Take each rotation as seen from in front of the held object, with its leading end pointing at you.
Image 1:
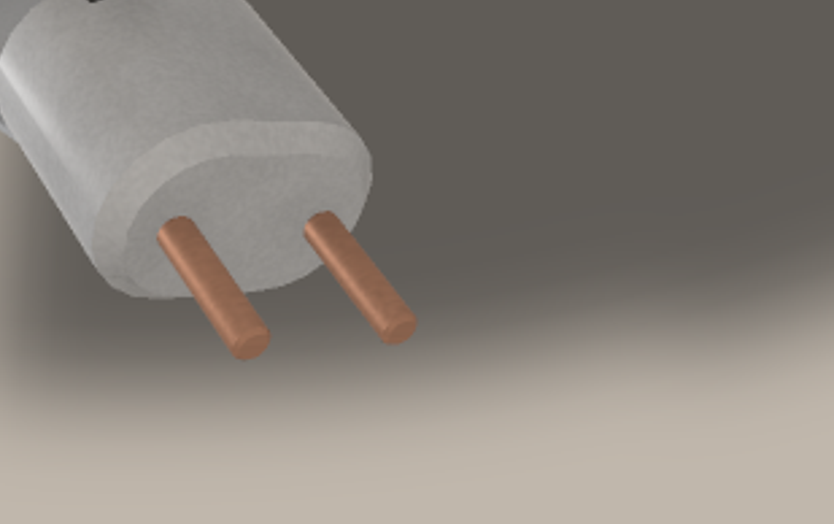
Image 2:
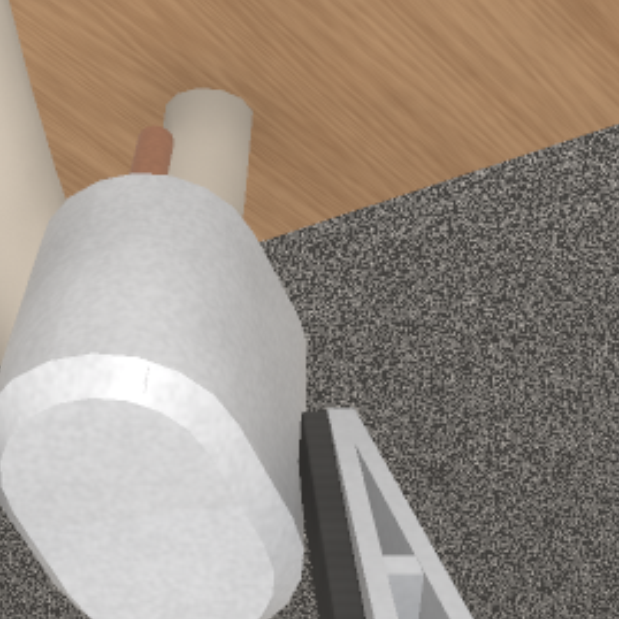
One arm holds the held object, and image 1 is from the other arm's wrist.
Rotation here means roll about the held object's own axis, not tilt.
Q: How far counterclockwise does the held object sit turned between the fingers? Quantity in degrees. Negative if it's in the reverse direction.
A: -27

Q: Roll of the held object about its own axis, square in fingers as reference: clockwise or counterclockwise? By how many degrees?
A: clockwise, 27°
